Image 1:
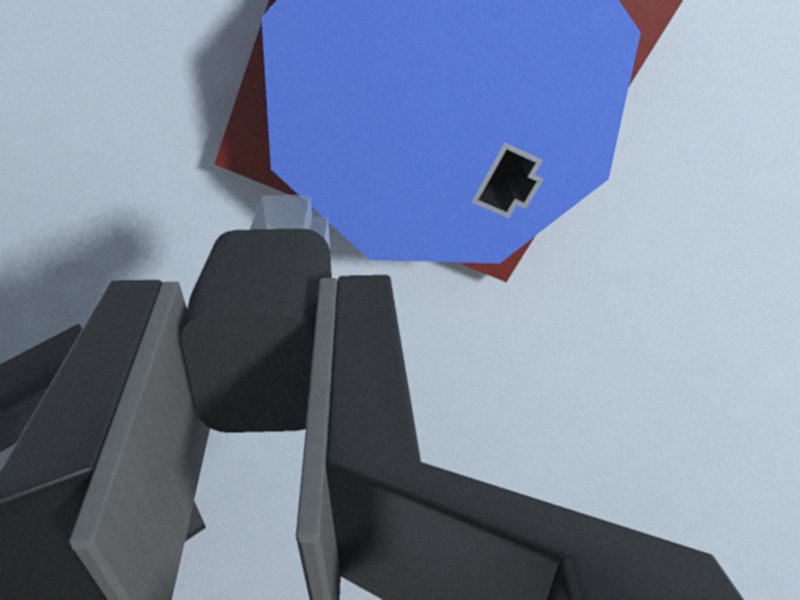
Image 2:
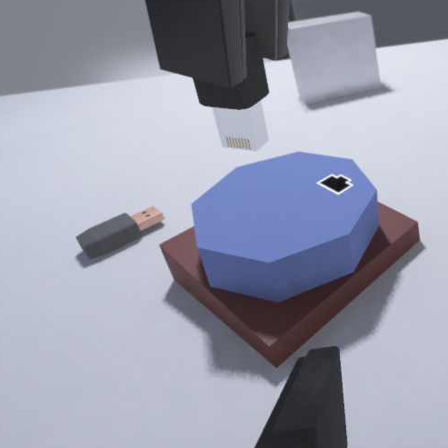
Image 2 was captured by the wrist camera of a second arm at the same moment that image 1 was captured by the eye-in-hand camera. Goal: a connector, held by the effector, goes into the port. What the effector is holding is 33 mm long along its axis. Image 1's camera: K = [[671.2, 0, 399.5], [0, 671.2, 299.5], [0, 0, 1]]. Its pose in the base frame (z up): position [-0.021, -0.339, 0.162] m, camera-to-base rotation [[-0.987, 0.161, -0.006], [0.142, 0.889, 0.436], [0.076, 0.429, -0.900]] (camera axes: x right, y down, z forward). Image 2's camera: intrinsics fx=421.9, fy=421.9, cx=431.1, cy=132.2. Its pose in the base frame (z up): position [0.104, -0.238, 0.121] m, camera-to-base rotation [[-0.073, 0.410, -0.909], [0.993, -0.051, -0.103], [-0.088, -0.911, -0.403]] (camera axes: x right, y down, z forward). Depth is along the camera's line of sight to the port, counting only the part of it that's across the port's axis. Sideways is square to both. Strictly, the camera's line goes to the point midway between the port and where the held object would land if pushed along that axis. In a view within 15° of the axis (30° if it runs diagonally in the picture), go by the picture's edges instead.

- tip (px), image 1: [290, 232]
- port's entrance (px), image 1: [506, 181]
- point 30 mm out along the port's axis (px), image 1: [536, 250]
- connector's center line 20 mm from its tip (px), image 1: [271, 307]
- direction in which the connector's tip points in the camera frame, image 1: [-0.03, -0.53, 0.85]
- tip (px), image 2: [246, 144]
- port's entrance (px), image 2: [335, 184]
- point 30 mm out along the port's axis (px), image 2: [327, 120]
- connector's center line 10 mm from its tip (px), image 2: [239, 114]
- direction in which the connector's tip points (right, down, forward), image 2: [-0.01, 0.88, 0.47]
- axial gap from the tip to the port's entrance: 39.5 mm
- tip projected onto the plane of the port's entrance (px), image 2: [268, 242]
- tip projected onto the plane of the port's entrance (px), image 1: [313, 142]
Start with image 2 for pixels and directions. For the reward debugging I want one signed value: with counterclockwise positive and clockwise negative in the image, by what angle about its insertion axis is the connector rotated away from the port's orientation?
25°
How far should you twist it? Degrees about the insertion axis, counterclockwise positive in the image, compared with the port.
-25
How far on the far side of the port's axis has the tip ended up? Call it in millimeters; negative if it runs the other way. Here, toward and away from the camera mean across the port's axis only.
-27.6
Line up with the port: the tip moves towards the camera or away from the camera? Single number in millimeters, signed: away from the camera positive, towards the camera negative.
+27.6
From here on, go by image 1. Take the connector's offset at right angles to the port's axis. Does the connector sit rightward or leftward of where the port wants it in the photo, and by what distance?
Leftward, 36.7 mm
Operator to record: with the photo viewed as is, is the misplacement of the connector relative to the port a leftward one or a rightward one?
Leftward
